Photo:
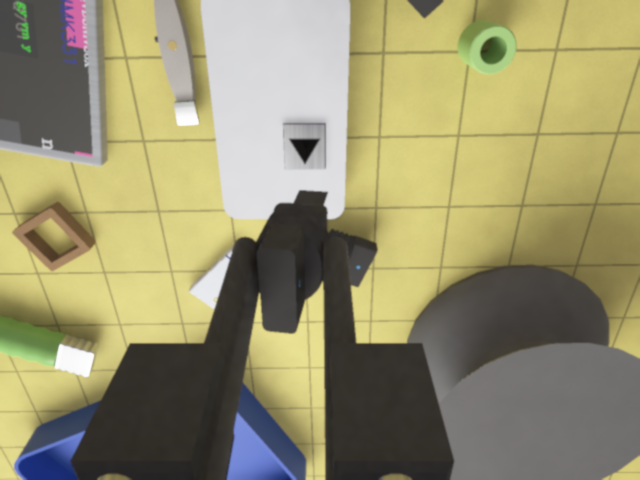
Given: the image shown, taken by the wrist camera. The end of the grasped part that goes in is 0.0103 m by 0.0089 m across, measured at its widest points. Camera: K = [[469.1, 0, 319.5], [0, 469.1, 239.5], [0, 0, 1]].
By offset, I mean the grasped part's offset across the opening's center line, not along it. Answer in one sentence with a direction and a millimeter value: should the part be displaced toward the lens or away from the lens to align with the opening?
It should be displaced 3 mm toward the lens.
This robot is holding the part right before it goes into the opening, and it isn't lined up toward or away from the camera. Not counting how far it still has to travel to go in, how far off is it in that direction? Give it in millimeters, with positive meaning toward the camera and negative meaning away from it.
-3 mm
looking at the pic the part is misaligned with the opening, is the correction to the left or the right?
to the left
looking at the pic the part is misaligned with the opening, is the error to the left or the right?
to the right
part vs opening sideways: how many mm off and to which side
5 mm, right
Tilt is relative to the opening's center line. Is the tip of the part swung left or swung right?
It's swung right.
